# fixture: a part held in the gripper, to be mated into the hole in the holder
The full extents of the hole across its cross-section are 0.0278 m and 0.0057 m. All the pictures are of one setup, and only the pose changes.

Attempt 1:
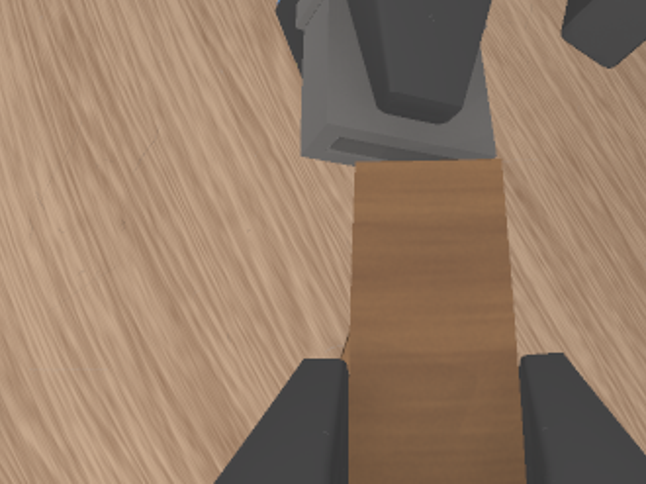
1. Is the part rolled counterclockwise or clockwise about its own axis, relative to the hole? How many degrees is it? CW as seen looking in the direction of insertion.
counterclockwise, 30°

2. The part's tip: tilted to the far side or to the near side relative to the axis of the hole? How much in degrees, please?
far side, 2°

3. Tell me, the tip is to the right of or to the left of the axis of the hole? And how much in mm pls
right, 5.2 mm
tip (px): [428, 165]
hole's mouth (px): [400, 157]
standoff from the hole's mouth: 5.7 mm

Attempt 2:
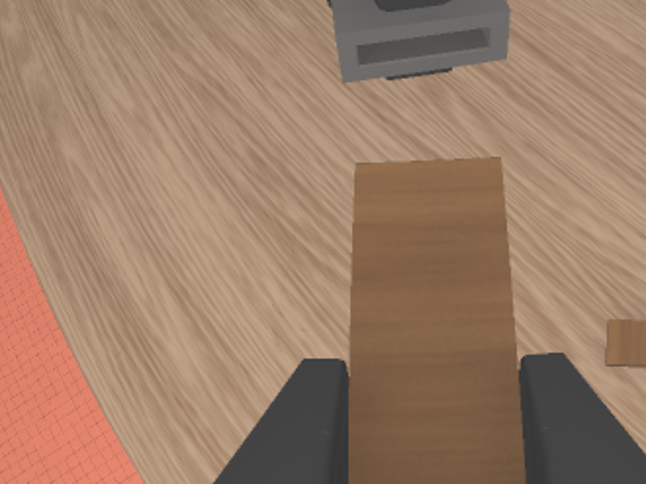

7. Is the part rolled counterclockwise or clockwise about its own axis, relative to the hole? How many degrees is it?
counterclockwise, 3°

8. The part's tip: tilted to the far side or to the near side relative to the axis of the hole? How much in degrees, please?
near side, 8°

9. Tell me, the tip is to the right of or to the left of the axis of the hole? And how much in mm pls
left, 4.8 mm
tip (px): [428, 165]
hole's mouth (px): [424, 47]
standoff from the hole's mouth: 28.4 mm

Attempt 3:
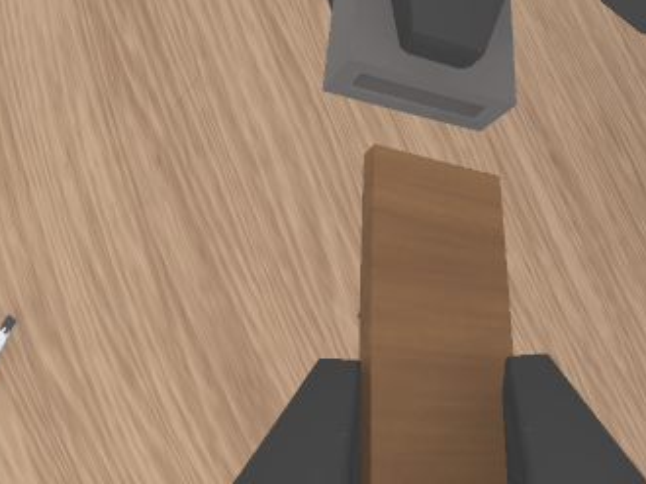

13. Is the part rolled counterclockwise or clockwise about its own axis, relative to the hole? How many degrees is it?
clockwise, 3°

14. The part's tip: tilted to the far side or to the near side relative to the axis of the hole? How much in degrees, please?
far side, 5°

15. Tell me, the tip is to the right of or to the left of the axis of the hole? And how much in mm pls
right, 2.9 mm
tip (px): [434, 165]
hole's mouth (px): [420, 98]
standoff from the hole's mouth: 15.7 mm

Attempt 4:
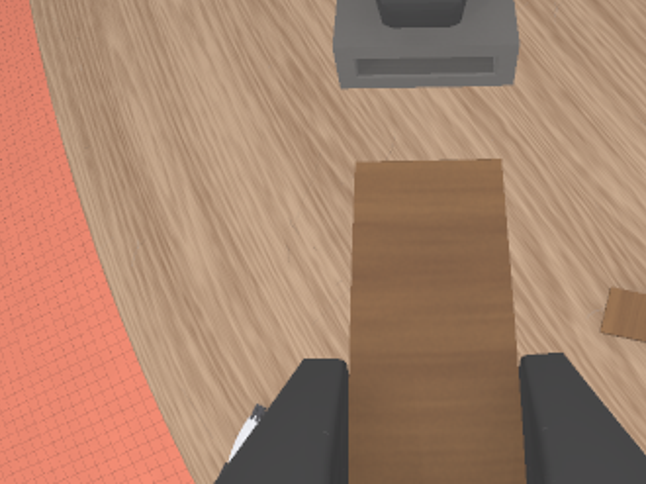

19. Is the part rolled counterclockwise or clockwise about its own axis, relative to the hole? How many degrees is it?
0°

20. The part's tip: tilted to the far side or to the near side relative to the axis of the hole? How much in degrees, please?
0°

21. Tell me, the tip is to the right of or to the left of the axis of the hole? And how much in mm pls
0.0 mm
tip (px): [428, 165]
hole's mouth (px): [426, 67]
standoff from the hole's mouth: 22.0 mm

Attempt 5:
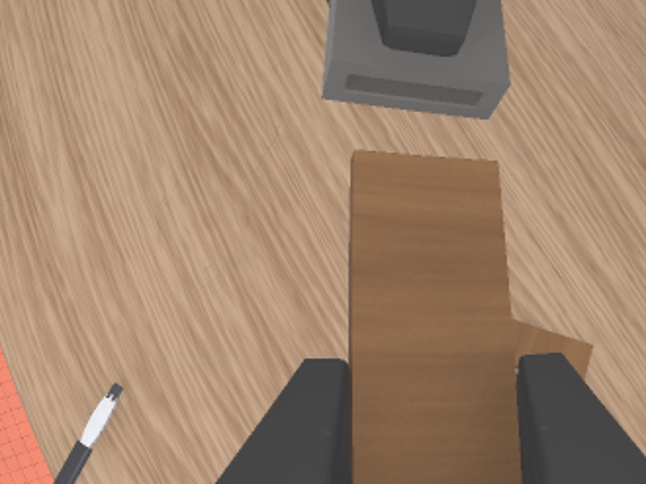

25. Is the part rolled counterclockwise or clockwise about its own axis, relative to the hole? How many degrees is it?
counterclockwise, 1°

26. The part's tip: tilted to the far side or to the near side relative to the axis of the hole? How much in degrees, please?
near side, 2°

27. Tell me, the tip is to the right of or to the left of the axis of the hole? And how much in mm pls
right, 1.7 mm
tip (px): [425, 160]
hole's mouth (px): [414, 92]
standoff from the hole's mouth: 18.9 mm

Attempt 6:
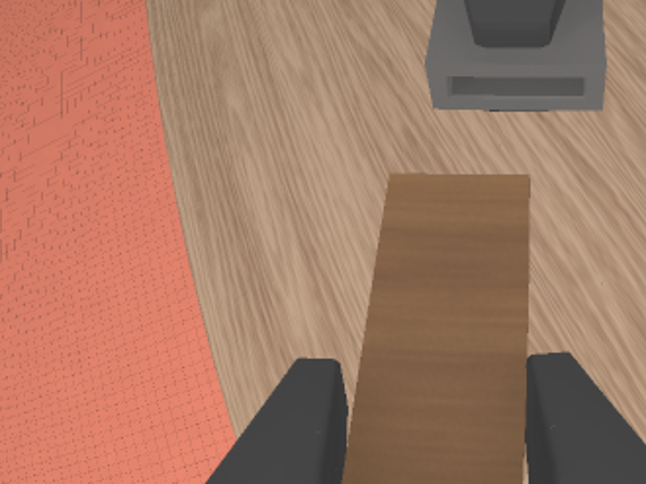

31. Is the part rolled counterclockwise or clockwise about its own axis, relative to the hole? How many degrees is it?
0°

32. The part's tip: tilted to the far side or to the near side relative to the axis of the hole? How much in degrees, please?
0°

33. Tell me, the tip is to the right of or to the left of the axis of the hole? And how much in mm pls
left, 9.3 mm
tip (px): [459, 179]
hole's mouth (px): [516, 88]
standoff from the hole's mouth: 21.3 mm

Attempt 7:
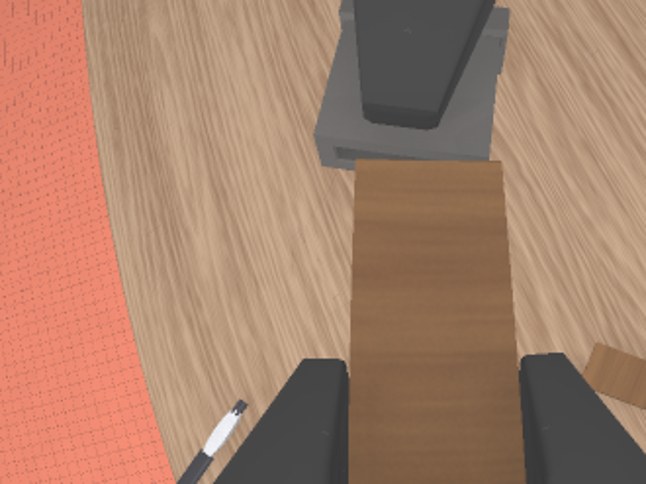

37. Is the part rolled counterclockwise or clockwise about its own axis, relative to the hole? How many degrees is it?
clockwise, 3°

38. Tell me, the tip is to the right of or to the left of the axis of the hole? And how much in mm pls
right, 5.3 mm
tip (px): [428, 165]
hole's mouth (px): [401, 162]
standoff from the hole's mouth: 8.7 mm

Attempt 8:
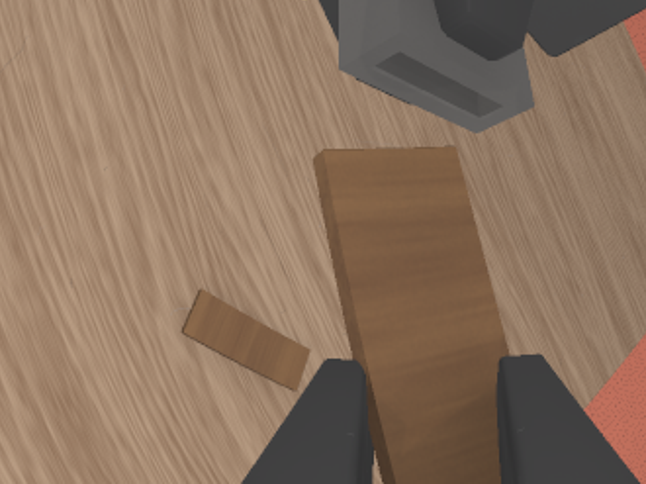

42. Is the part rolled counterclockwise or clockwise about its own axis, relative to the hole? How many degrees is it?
counterclockwise, 16°

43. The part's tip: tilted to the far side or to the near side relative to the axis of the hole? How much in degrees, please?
near side, 9°

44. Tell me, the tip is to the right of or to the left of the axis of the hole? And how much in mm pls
left, 10.4 mm
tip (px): [387, 151]
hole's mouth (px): [443, 89]
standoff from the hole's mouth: 10.0 mm
